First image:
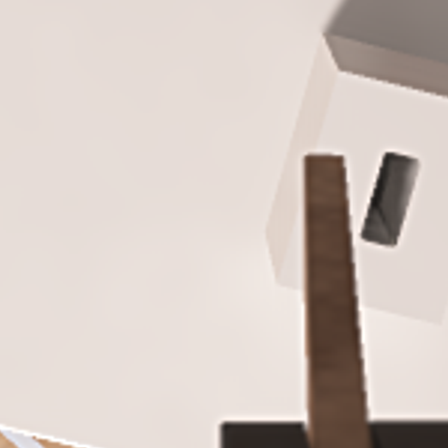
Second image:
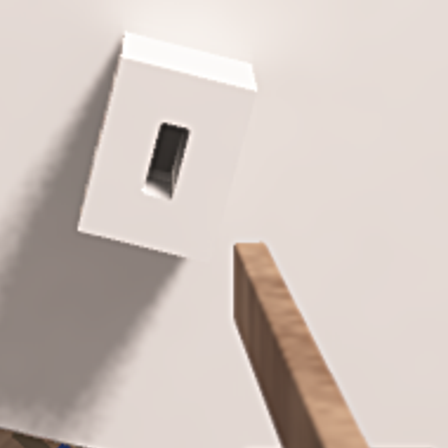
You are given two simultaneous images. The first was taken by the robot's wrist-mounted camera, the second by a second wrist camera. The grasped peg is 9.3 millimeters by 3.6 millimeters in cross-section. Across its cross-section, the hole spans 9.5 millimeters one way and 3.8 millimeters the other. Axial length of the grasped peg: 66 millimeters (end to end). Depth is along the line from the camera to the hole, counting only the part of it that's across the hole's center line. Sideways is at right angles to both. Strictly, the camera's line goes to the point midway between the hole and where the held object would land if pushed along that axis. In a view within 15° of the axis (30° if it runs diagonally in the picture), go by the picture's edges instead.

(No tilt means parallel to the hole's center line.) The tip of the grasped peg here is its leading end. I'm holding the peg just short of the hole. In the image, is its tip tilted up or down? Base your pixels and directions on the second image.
Down

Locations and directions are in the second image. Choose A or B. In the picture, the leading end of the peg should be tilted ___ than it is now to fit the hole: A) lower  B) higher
B

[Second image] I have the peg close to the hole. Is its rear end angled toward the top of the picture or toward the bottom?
Top

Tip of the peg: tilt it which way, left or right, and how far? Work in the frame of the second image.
4° to the right

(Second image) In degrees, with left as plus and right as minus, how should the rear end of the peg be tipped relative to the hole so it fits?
+4°

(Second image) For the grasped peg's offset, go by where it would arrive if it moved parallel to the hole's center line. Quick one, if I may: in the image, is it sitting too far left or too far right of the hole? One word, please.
right

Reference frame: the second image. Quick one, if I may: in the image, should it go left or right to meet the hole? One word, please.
left

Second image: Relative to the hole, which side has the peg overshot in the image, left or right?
Right

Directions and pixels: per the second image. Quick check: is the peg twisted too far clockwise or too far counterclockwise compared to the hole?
counterclockwise

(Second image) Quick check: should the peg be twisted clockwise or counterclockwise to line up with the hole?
clockwise

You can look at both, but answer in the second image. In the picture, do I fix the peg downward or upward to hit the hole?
Fix it upward in the picture.

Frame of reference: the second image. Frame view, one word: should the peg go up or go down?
up
